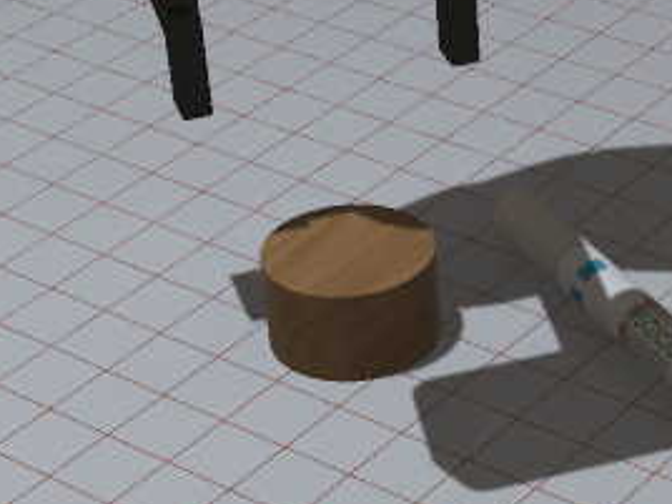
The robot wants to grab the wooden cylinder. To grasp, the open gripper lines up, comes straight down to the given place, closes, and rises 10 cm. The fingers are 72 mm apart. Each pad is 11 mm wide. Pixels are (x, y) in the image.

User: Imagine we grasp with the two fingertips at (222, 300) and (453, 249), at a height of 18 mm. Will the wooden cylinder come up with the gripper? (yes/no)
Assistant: yes
